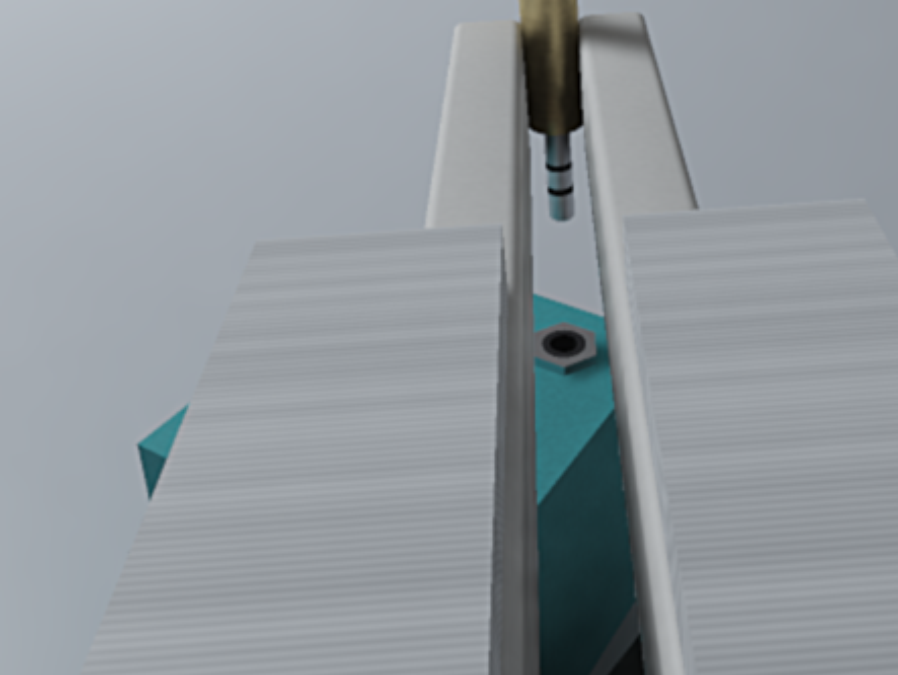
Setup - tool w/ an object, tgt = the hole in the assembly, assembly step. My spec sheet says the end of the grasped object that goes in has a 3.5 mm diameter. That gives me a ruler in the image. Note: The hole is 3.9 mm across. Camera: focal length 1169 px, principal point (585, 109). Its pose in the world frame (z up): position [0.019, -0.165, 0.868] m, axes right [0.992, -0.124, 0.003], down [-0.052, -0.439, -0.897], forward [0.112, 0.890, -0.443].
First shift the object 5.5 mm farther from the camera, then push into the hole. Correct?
Not yet. That move goes the wrong way. Tilt the object's back end 3° right and 2° closer to the camera, pivoting on its tip. Shift the object 5.5 mm closer to the camera. Then guide it straight in.

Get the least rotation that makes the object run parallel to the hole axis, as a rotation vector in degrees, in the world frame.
[2, 3, 0]

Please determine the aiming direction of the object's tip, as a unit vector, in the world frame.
[0.05, -0.04, -1.00]

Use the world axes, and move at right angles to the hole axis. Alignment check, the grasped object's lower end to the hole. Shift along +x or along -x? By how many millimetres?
-x, 0.5 mm

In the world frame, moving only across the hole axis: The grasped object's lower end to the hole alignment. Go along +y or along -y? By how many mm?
-y, 5.4 mm

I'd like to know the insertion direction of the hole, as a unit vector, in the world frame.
[0.00, 0.00, -1.00]
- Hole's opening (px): (563, 343)
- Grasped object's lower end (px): (562, 217)
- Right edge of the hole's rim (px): (578, 343)
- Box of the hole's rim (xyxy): [549, 334, 578, 352]
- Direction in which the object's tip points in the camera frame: [0.05, 0.91, 0.41]
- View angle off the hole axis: 52°
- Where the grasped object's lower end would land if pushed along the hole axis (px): (563, 319)
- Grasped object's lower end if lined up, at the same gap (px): (563, 239)
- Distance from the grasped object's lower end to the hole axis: 5.5 mm
